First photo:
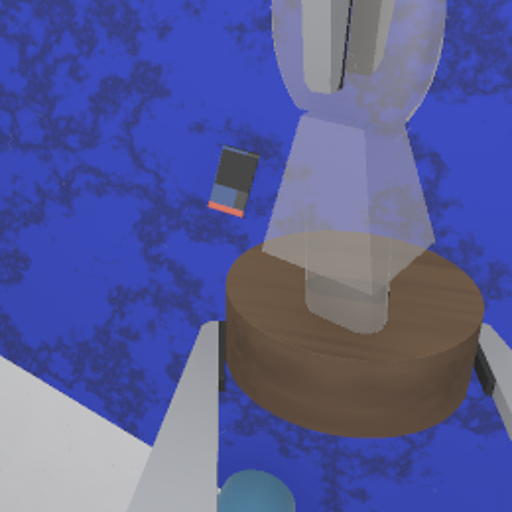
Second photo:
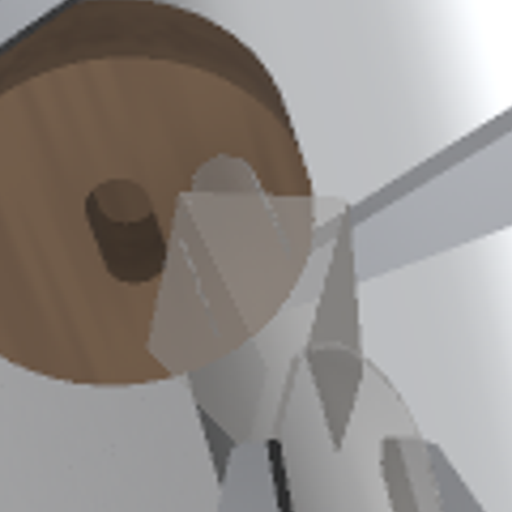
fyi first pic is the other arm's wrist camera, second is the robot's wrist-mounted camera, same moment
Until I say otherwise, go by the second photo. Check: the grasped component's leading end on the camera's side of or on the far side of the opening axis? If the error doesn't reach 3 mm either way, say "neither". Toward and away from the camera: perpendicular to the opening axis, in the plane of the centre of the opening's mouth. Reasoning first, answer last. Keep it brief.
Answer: The second photo: tip at [216, 207], opening at [126, 232]
The first photo: tip at [345, 313], opening at [347, 288]
Let g be the gap along the axis, d the offset away from the second photo's camera, and s the offset to the right in the second photo
s ≈ 12.0 mm
In the second photo it looks -1.7 mm out along the axis: 0.54 g + 0.84 d - 0.05 s = -1.7
In the first photo it looks -4.8 mm out along the axis: 0.86 g + 0.1 d - 0.5 s = -4.8
Solving: g = 1.7 mm, d = -2.4 mm
Final answer: neither

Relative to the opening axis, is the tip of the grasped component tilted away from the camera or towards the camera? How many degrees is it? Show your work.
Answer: Tip at [216, 207]
50 mm back along its center line: [325, 467]
If it were straight, that would be at [274, 461]
The difference has a component of 15.1 px away from the camera
At about 7.31 px/mm, that's 15.1 / 7.31 = 2.1 mm
Its back end leans asin(2.1 / 50) = 2° that way, so its tip points towards the camera
Final answer: towards, 2°

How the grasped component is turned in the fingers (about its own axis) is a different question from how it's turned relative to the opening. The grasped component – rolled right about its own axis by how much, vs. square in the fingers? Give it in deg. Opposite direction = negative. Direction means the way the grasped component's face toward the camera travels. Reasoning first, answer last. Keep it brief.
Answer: Across its tip, its midline runs from [187, 206] to [244, 208]
Square in the fingers, that would run from [187, 210] to [244, 203]
So it's rolled about 10° right
Final answer: 10

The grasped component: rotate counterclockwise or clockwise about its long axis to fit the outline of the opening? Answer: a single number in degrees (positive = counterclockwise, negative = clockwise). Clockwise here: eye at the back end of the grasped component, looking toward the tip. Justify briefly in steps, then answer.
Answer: Across its tip, its midline runs from [187, 206] to [244, 208]
Matched to the opening, that would run from [188, 216] to [243, 197]
So it's rolled about 26° clockwise
Final answer: 26
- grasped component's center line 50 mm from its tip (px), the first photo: [351, 61]
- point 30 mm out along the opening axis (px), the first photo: [361, 153]
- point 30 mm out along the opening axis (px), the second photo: [145, 370]
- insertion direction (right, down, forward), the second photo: [0.05, -0.55, 0.83]
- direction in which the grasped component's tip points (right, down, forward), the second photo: [-0.06, -0.56, 0.82]
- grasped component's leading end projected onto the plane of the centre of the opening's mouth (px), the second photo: [214, 200]
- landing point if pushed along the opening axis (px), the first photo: [344, 320]
